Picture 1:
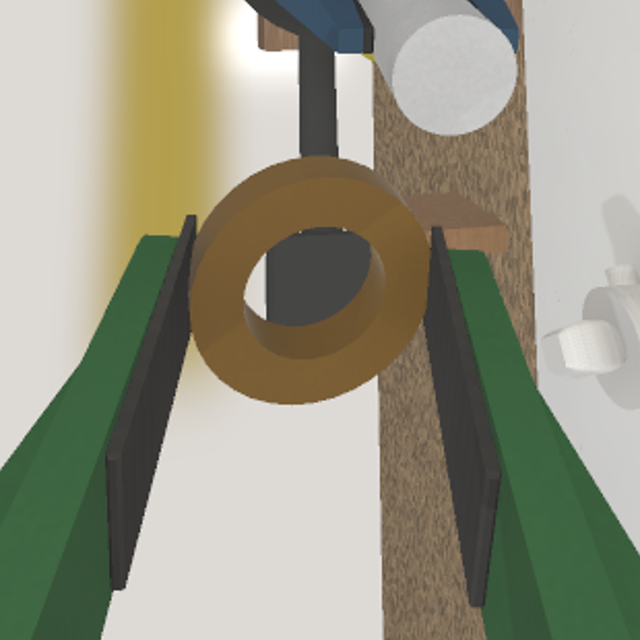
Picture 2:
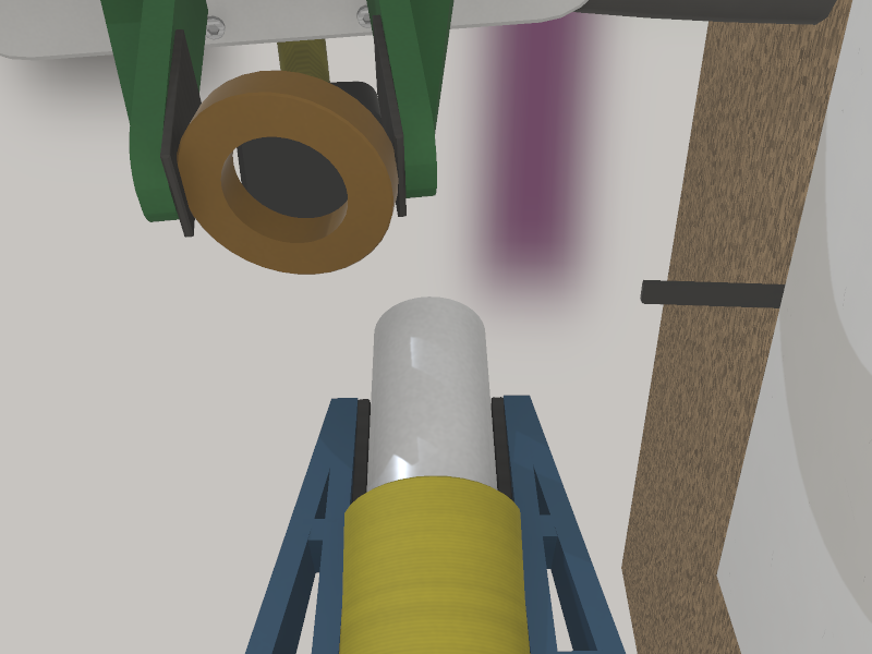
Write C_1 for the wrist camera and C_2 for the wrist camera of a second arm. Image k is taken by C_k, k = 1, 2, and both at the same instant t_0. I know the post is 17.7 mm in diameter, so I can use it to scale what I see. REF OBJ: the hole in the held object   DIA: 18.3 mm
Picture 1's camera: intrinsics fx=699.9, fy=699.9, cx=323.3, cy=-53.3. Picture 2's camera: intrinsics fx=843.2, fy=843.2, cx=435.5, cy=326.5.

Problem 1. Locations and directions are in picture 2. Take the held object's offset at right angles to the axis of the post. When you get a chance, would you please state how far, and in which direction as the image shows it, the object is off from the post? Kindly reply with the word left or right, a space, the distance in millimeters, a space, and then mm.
left 23 mm
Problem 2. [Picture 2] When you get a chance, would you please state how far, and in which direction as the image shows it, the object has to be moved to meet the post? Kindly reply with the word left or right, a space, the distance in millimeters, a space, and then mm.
right 23 mm
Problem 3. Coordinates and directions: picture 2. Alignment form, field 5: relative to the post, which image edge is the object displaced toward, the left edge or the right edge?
Left edge
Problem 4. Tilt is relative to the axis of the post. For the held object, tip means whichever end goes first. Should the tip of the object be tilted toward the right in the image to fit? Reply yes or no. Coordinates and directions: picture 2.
yes
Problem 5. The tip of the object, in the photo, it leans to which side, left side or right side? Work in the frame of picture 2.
left
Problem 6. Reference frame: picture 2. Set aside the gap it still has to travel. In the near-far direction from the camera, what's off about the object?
It's too near the camera.
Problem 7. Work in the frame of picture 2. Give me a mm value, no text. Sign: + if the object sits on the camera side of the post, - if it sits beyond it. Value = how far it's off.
22
